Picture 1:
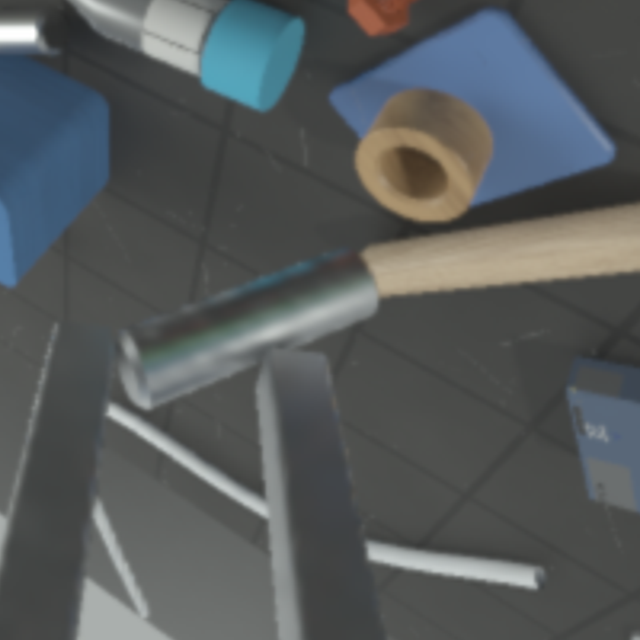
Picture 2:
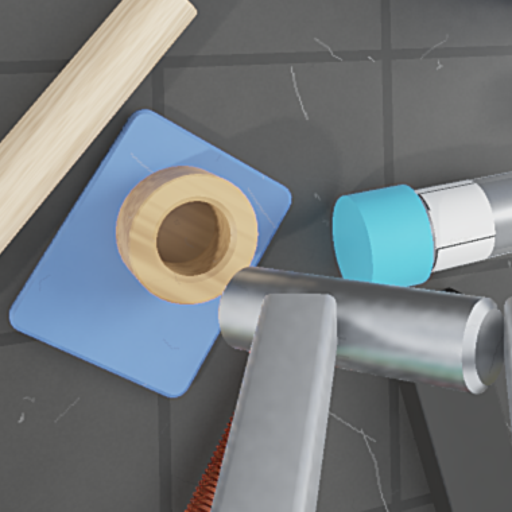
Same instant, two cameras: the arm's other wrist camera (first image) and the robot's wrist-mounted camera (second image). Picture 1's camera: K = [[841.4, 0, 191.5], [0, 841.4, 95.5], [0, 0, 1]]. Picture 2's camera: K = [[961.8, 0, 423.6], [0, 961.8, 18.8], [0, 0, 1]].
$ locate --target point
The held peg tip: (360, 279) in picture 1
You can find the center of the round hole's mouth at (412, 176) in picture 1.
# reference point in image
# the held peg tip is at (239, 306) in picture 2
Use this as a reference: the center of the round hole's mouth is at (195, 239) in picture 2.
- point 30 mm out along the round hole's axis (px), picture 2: (236, 270)
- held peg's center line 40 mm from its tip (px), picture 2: (444, 339)
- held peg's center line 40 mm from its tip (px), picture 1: (168, 355)
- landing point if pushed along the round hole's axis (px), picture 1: (422, 164)
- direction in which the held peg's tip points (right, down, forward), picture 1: [0.90, -0.24, 0.37]
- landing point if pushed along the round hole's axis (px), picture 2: (191, 264)
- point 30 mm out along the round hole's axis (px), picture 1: (359, 274)
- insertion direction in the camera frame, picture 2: [-0.45, 0.02, 0.89]
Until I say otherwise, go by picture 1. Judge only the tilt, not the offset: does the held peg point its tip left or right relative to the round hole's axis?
right
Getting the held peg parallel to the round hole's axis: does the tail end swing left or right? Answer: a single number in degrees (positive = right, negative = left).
33.3
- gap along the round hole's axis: 34.6 mm
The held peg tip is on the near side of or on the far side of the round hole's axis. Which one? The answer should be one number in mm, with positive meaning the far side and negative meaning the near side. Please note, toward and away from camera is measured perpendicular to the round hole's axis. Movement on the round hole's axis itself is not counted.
-5.0
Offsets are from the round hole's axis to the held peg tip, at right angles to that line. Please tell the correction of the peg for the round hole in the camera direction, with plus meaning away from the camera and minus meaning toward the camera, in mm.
+5.0 mm
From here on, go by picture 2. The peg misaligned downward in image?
Yes
